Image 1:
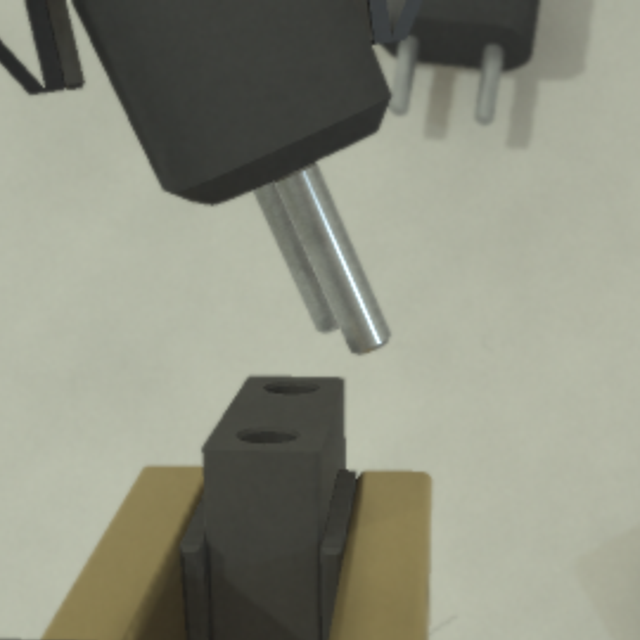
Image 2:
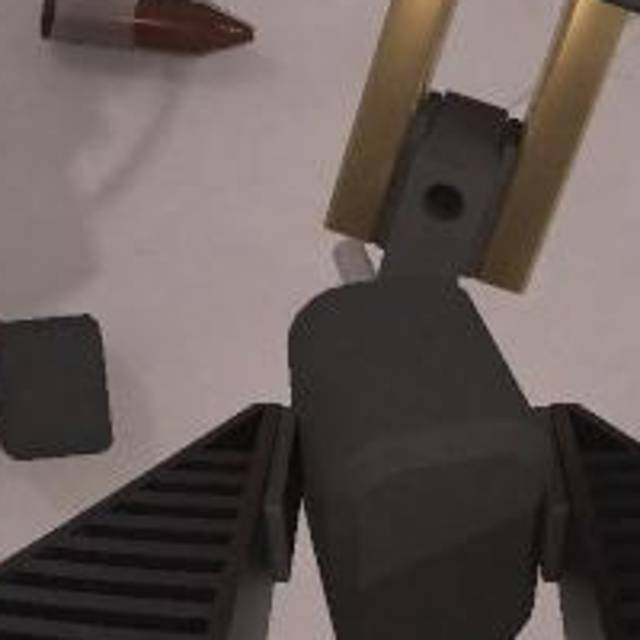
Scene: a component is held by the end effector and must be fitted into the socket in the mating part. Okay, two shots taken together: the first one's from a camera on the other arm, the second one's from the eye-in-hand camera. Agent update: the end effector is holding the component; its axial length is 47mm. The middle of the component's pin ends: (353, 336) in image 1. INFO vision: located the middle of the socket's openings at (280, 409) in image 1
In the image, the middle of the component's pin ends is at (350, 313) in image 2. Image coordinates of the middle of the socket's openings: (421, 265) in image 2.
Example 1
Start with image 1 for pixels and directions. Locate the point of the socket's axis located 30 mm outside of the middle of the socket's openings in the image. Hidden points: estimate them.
(272, 90)
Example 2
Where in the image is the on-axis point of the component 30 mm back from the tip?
(224, 47)
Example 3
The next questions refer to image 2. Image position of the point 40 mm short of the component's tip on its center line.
(428, 529)
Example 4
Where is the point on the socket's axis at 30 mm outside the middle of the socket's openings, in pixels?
(379, 388)
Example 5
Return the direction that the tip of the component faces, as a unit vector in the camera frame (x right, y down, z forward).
[-0.25, -0.42, 0.87]
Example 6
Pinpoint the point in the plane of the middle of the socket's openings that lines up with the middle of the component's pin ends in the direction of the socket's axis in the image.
(360, 291)
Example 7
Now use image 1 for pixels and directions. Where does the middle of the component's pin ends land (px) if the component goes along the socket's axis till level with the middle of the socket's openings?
(353, 394)
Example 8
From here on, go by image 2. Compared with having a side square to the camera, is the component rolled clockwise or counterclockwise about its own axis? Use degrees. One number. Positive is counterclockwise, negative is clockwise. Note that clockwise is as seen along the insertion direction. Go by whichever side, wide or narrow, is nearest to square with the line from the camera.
-14
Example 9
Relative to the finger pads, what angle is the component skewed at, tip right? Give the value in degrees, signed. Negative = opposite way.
-14
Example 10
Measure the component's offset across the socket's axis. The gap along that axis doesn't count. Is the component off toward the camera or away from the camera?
away from the camera
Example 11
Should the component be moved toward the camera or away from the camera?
toward the camera
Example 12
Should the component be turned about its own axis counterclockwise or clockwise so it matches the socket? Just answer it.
clockwise
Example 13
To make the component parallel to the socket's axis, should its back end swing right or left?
left
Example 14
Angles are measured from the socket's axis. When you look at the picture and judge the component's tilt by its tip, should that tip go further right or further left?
The tip should go further right.
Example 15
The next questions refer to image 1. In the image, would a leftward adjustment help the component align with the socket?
Yes
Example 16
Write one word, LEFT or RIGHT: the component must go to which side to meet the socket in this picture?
LEFT
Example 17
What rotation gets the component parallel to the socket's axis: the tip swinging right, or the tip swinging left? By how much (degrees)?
left, 24°
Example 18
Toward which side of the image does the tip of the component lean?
Right
